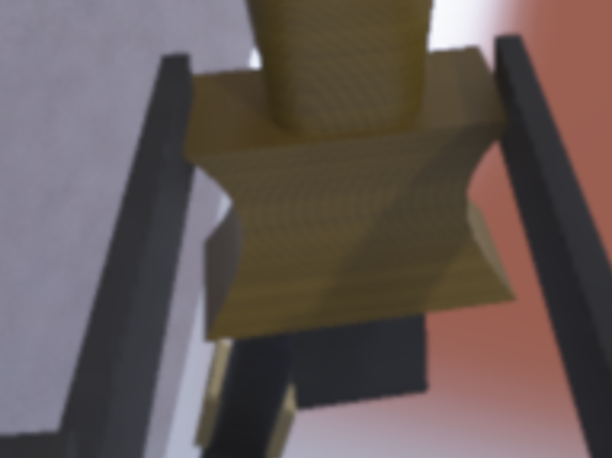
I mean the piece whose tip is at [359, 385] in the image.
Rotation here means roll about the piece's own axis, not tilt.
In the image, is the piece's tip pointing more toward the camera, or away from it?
Away
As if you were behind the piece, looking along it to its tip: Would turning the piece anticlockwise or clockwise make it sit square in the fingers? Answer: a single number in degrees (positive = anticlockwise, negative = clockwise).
-5.6
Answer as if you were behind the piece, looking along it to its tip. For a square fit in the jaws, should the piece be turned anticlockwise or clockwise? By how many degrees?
5.6° clockwise
